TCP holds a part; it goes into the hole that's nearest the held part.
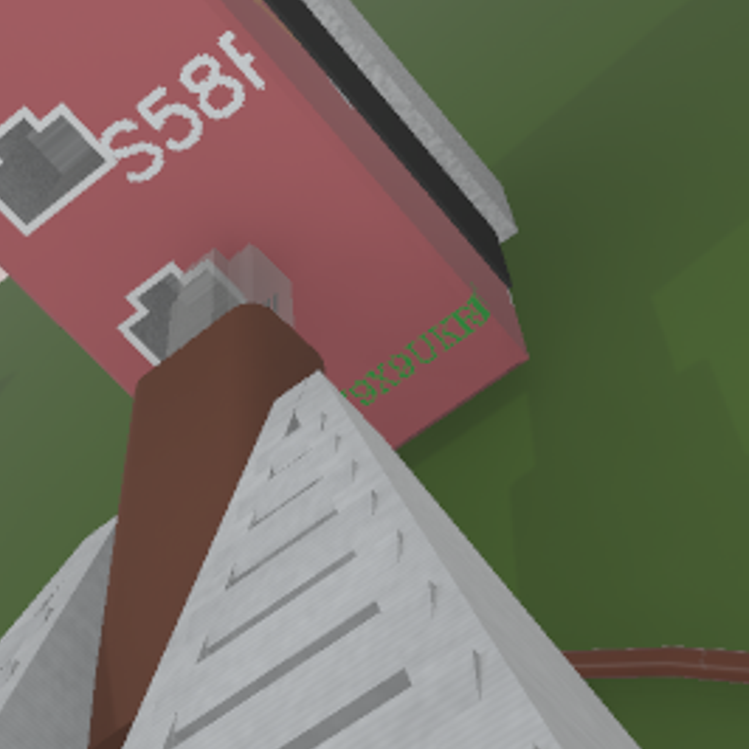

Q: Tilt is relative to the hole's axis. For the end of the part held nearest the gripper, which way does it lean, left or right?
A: right
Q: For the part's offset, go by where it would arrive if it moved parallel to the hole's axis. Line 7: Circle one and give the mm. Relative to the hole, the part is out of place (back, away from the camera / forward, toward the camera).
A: Forward, toward the camera, 5.1 mm
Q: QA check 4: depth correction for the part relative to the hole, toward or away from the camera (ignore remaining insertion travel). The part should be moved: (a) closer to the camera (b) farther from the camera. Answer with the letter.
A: b
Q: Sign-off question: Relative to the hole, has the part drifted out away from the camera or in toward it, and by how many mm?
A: In toward the camera, 5.1 mm
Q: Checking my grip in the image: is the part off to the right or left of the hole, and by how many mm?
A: Right, 3.8 mm
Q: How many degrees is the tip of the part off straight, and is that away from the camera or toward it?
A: 4°, toward the camera
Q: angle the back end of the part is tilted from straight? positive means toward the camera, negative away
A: -4°
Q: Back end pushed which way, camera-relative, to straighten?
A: Toward the camera.
